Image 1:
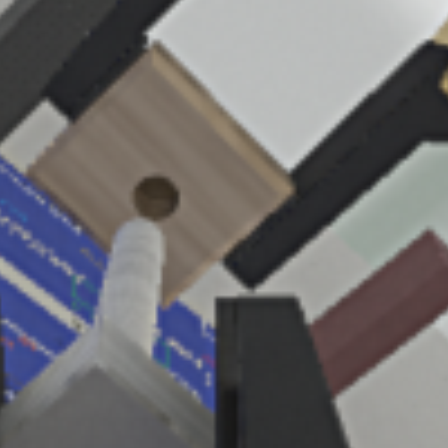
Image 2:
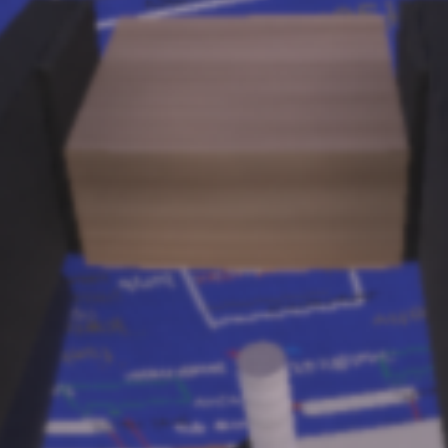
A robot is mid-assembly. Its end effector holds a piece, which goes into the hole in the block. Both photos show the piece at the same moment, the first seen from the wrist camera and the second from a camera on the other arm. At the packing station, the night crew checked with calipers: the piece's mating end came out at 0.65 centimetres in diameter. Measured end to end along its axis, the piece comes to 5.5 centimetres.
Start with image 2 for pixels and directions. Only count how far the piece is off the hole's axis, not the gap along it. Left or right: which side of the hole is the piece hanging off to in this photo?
left

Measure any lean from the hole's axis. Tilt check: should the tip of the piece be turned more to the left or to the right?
right
